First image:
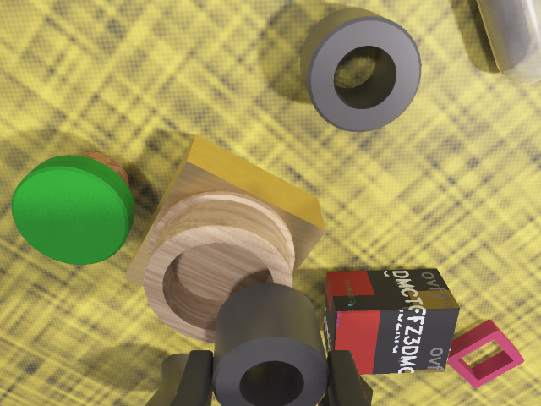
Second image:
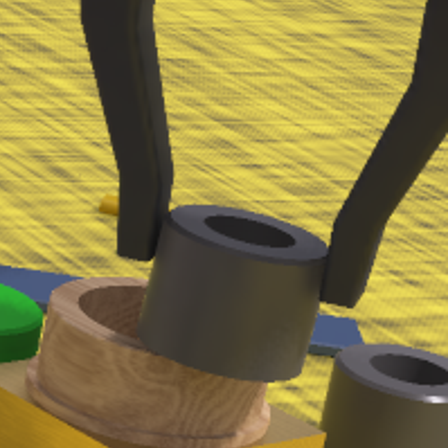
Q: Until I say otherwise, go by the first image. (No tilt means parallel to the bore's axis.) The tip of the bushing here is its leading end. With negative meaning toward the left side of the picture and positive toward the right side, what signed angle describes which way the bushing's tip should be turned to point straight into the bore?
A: +2°

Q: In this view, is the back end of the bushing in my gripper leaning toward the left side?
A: No

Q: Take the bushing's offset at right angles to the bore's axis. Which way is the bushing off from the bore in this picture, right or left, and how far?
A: Right, 16.6 mm

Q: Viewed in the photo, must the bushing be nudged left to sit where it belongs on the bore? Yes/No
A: Yes

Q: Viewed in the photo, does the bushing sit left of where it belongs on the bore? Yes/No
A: No

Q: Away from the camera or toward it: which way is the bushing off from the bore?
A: away

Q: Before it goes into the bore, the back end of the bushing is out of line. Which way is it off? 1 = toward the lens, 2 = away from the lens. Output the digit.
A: 1

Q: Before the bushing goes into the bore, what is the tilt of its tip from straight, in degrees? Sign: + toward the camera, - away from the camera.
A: -2°

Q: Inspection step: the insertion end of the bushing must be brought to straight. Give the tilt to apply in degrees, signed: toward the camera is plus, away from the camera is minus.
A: 2°
